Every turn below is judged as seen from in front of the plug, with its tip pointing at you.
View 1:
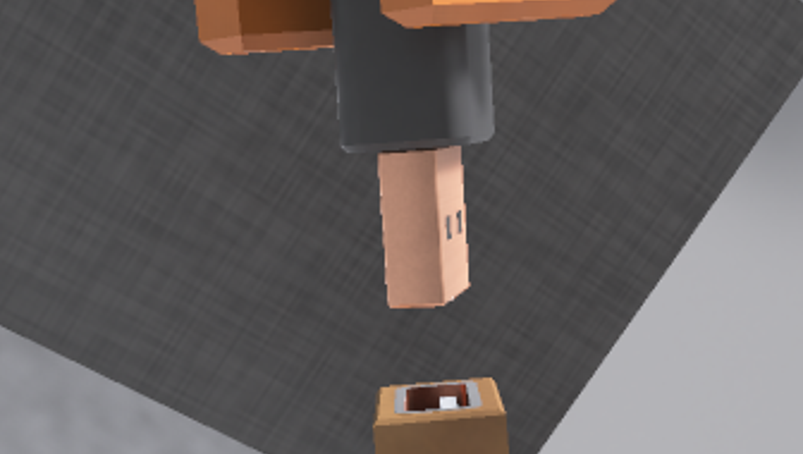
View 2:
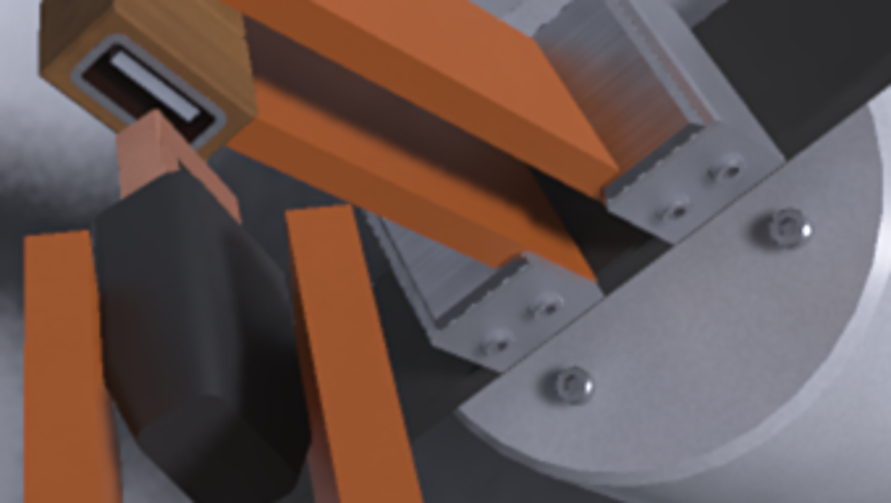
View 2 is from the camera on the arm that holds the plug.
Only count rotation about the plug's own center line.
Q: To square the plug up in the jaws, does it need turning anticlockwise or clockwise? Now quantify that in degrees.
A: anticlockwise, 30.5 deg
